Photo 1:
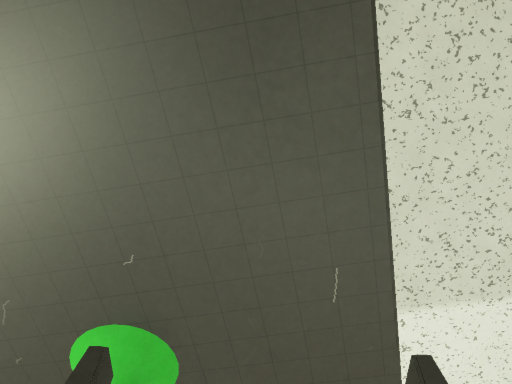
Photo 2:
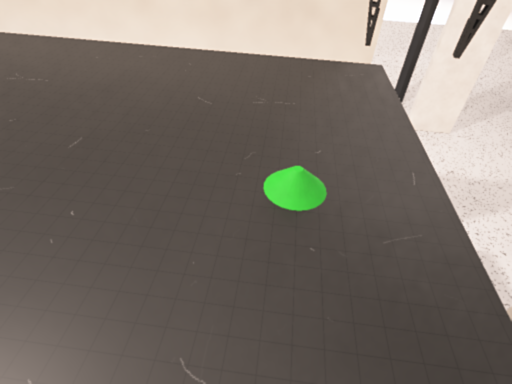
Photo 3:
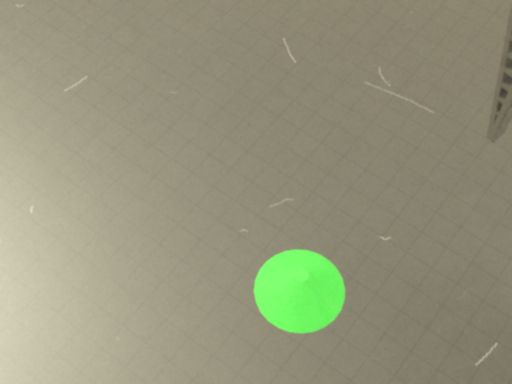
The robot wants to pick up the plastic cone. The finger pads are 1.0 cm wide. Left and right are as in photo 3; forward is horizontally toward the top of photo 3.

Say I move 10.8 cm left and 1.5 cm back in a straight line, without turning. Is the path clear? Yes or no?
Yes
